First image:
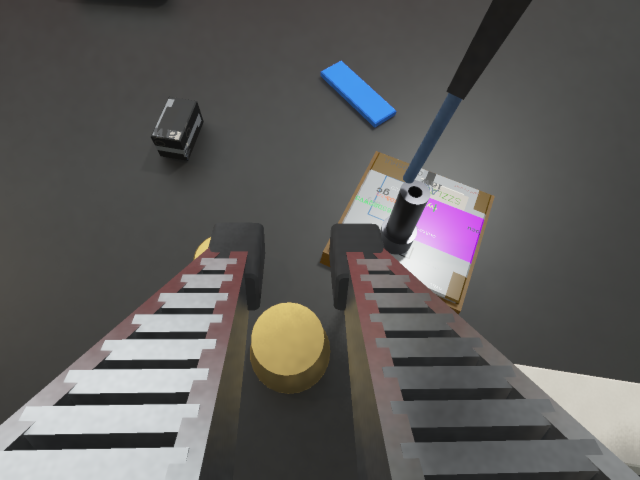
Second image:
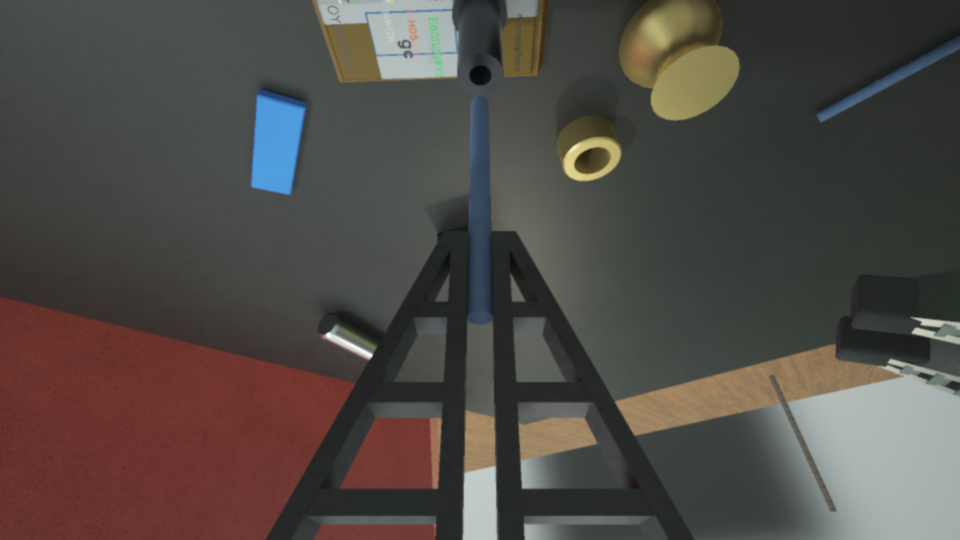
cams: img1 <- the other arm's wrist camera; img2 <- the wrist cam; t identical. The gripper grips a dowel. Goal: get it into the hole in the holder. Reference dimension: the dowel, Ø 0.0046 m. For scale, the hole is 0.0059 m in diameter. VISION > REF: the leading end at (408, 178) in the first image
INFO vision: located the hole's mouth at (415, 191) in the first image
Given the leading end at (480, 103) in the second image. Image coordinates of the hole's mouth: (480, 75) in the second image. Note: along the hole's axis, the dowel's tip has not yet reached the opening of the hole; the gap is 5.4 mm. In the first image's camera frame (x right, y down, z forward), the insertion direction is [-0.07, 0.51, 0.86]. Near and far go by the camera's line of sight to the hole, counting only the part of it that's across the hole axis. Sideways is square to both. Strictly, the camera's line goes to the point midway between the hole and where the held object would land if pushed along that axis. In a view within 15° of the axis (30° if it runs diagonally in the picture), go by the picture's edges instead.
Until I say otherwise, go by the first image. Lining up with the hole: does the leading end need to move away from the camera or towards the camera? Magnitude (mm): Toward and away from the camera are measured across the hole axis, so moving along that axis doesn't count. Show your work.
The first image: leading end at (408, 178), hole at (415, 191)
The second image: leading end at (480, 103), hole at (480, 75)
Let g be the gap along the axis, d the offset away from the first image's camera, and s the offset to the right in the first image
s ≈ -4.5 mm
In the first image it looks 3.7 mm out along the axis: 0.65 g + 0.76 d + 0.01 s = 3.7
In the second image it looks -0.2 mm across the axis (right is positive): -1.0 d - 0.04 s = -0.2
Solving: g = 5.3 mm, d = 0.4 mm
=> 0.4 mm towards
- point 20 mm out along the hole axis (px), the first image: (429, 158)
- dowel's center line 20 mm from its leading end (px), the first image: (427, 144)
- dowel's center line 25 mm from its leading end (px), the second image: (480, 165)
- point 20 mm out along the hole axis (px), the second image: (481, 127)
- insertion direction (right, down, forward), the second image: [-0.01, -0.85, 0.53]
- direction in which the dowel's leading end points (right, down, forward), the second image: [0.00, -0.79, 0.61]
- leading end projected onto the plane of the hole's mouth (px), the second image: (479, 90)
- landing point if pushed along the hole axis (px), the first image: (405, 187)
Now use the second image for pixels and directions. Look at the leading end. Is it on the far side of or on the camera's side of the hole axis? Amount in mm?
4.5 mm to the far side
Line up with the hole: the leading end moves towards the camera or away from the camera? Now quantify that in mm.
4.5 mm towards
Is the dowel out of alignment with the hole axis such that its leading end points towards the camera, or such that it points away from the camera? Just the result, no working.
away
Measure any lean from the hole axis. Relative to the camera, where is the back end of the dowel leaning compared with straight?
Toward the camera
